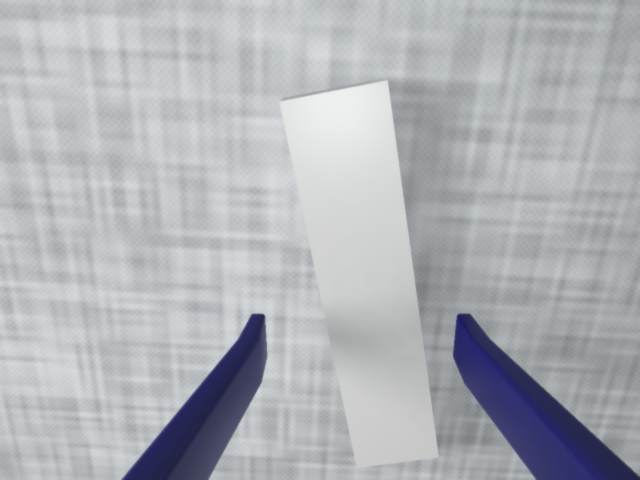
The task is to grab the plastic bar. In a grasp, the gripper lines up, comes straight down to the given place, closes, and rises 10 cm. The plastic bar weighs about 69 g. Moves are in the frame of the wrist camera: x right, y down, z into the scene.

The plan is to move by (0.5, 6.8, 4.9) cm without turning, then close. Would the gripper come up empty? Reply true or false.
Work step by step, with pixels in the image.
Open fingertips: (289, 467) and (435, 468)
Their height above the table: 0.3 cm
Way in: clear.
Between the pads: nothing. They close 0.4 cm to the side of it.
Answer: true

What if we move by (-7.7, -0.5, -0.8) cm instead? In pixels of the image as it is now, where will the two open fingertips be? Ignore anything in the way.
(32, 326) and (227, 326)

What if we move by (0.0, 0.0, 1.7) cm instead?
(271, 328) and (442, 327)
